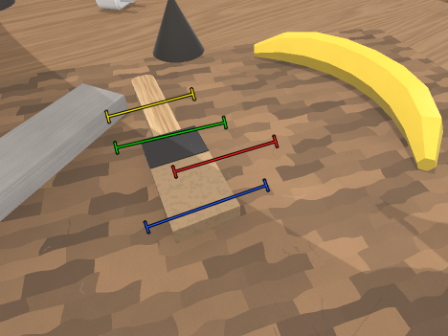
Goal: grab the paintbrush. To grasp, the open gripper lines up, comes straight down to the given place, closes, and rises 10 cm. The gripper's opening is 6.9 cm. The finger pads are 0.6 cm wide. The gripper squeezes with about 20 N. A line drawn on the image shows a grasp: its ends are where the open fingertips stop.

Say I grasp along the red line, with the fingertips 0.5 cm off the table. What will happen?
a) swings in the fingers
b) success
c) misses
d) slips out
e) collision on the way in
e
